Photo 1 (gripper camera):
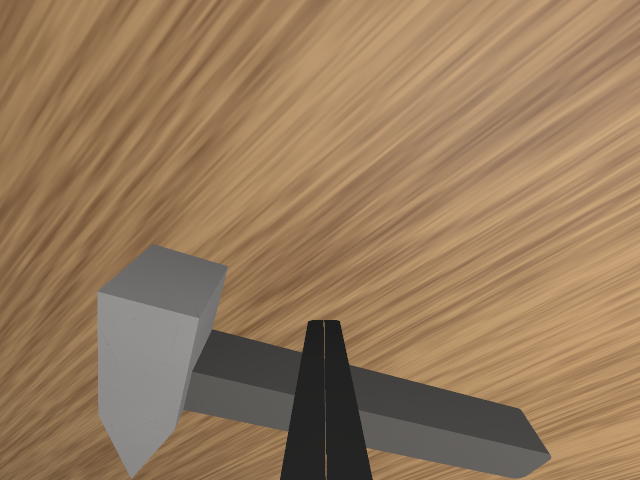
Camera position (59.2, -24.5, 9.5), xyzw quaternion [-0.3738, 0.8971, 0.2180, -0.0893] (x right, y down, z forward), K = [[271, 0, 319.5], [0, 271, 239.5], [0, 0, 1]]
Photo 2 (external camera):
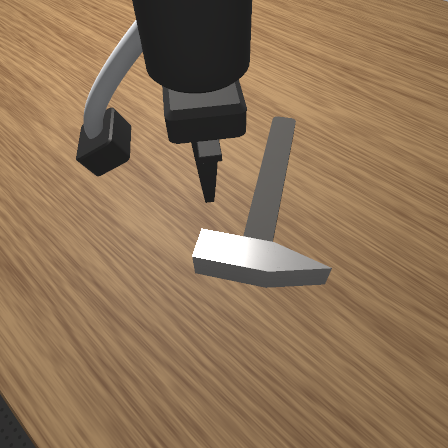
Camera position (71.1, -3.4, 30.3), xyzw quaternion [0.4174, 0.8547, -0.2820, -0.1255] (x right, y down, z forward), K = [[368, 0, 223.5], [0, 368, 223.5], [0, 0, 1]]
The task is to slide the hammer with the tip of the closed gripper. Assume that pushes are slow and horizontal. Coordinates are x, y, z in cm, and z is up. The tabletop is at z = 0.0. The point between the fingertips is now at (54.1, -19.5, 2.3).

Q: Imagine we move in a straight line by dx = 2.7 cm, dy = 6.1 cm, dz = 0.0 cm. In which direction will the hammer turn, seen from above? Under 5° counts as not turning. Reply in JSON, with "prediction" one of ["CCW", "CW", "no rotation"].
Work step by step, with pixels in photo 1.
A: The push goes from (324, 327) to (166, 370).
In photo 1, it goes mostly left.
The center of mass is at (184, 366). Projected to the push's height, it's at (175, 384).
The push's line passes above the center of mass.
Pushing left, above the center of mass, turns it counterclockwise.
Answer: {"prediction": "CCW"}

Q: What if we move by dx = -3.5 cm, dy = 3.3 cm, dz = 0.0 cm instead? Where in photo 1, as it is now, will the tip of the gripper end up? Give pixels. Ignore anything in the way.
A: (325, 409)

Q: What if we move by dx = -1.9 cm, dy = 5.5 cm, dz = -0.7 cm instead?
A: (269, 398)

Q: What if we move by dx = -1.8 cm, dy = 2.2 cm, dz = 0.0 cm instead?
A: (315, 378)
